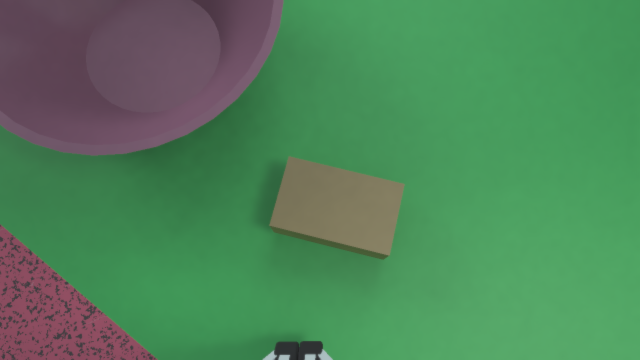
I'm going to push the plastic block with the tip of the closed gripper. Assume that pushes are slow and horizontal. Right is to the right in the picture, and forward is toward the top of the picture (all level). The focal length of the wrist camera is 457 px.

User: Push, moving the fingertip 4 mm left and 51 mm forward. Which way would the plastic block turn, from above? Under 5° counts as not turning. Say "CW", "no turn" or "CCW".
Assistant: CW

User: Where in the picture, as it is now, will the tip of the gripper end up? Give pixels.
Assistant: (291, 211)

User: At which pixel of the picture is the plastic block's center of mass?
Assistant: (336, 209)

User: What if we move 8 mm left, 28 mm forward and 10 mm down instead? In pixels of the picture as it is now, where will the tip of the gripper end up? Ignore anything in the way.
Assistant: (280, 275)

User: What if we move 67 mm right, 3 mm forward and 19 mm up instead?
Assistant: (517, 354)

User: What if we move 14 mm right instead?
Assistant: (339, 357)

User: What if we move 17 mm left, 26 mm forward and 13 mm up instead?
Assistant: (247, 279)

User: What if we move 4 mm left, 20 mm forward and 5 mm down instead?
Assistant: (290, 298)
